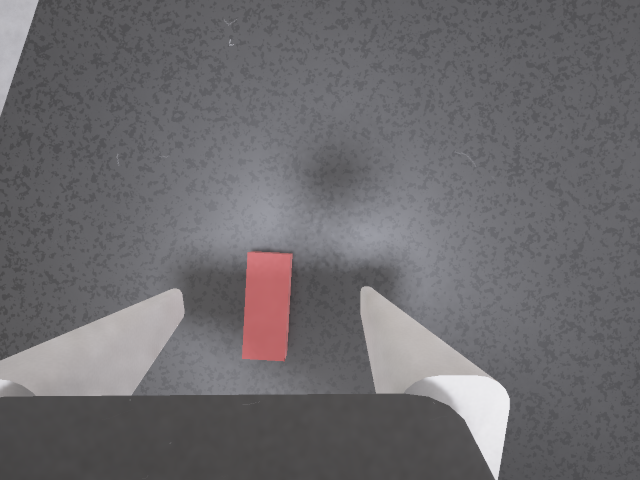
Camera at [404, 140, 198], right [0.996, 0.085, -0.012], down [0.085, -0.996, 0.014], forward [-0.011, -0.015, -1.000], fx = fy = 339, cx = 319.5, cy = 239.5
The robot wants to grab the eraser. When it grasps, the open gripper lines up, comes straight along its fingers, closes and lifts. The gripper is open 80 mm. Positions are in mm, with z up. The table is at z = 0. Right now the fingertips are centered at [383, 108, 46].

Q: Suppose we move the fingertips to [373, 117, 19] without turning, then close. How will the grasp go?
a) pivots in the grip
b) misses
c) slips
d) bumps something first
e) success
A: b

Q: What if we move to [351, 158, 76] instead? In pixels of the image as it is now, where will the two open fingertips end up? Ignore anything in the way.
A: [73, 174] and [293, 171]

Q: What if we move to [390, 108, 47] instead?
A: [197, 304] and [376, 302]

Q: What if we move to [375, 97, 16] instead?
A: [191, 310] and [339, 308]
